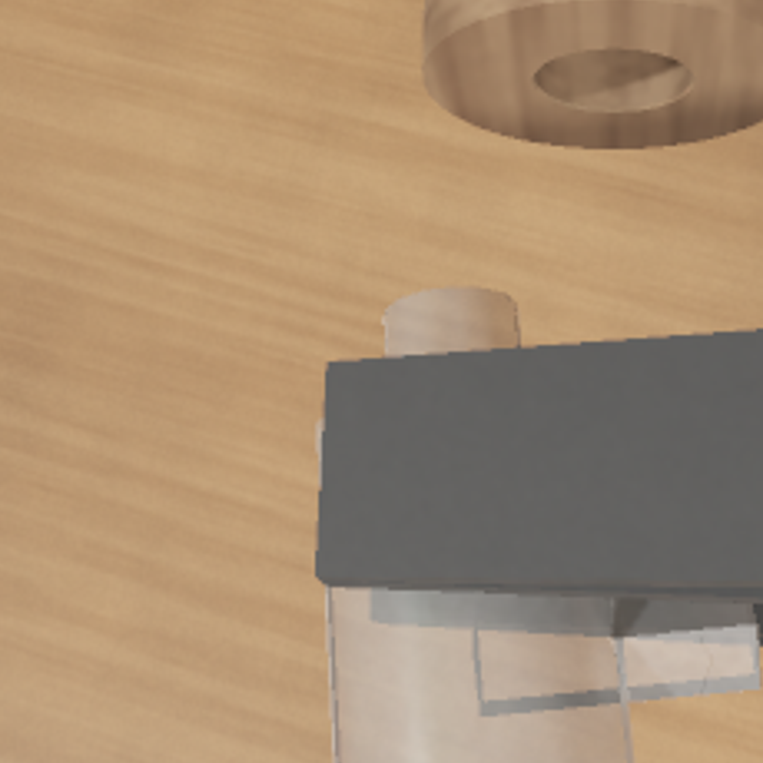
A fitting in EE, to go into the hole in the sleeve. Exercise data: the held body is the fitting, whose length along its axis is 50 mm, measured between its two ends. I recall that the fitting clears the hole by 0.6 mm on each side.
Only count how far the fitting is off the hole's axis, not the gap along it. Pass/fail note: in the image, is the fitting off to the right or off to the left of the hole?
Off to the left

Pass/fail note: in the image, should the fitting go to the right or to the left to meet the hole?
To the right

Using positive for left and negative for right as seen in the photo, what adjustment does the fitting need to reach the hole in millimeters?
-9.7 mm

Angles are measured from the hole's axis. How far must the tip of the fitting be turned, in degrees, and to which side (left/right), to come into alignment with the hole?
6 degrees, right

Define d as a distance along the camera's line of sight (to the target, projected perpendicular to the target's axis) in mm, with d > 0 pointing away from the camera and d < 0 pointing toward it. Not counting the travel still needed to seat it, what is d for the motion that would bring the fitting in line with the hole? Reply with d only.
-6.3

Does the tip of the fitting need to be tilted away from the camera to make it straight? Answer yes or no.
no
